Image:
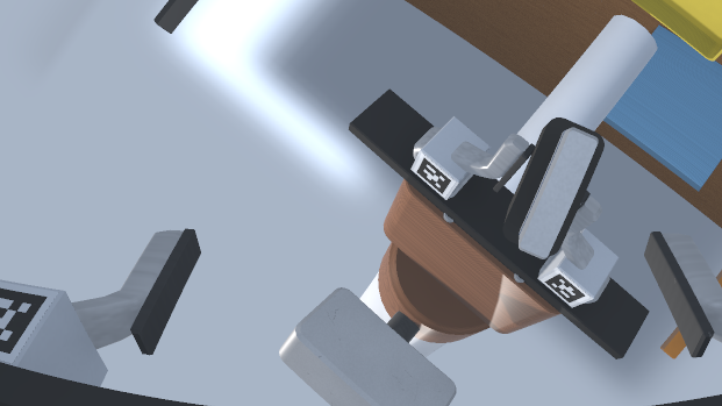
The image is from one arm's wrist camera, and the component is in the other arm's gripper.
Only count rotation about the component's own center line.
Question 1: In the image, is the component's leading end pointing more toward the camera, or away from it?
Toward
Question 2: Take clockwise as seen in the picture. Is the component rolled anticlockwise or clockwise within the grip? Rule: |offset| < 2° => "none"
Anticlockwise
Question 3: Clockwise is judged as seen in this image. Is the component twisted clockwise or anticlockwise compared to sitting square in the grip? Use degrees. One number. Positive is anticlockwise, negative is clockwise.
16.9
